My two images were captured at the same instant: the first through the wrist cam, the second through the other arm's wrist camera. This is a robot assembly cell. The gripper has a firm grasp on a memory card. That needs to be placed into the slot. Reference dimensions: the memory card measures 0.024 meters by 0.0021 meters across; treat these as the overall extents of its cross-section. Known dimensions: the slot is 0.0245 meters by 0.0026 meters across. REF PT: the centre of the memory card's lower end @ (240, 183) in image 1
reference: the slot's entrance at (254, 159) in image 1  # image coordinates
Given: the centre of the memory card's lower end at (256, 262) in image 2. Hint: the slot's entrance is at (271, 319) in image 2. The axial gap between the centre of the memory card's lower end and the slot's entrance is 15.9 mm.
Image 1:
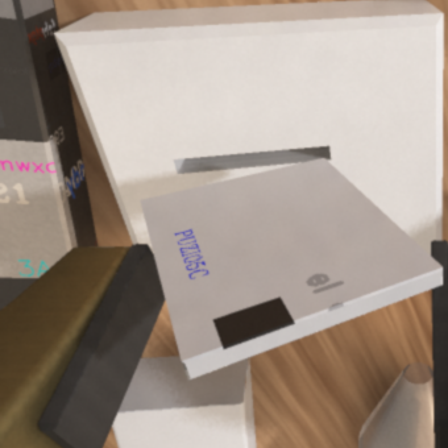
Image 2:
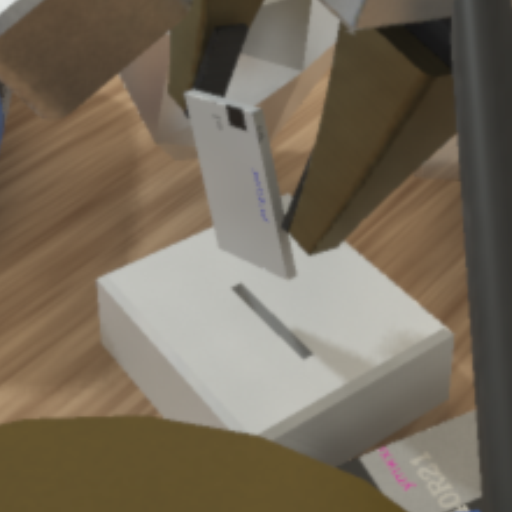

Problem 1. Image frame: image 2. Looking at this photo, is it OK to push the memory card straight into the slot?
Not yet. Swing the memory card's back end 11° right and 16° towards the camera, pivoting on its leading end. Shift the memory card 2.7 mm right and 2.0 mm away from the camera. Then push it straight in.

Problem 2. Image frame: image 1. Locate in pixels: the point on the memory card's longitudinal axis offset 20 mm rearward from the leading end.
(286, 254)

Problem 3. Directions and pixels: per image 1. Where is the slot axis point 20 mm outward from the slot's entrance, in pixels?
(243, 221)

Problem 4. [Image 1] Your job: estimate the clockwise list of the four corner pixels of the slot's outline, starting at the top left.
(173, 159), (329, 145), (331, 159), (177, 174)

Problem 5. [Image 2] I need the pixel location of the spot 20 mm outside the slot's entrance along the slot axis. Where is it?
(271, 237)

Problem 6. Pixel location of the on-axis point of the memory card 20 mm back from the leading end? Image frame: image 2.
(235, 162)

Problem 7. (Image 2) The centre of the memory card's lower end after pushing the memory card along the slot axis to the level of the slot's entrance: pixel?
(256, 327)

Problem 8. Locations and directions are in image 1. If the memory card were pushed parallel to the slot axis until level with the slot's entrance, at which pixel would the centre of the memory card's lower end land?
(249, 140)

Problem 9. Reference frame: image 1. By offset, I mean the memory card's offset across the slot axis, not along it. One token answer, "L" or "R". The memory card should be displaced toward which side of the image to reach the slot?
R

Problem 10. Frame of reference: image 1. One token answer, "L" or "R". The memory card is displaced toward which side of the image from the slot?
L

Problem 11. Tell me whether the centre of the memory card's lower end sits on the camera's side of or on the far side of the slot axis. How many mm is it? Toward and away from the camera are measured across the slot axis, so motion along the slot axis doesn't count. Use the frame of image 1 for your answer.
3.1 mm to the camera's side

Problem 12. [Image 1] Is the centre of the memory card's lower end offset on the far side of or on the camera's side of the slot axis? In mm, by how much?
3.1 mm to the camera's side

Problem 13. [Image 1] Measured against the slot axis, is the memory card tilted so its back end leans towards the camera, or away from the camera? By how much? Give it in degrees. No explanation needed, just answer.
8° towards

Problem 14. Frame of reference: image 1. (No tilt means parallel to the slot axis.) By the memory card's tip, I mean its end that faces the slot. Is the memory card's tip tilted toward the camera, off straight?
No.
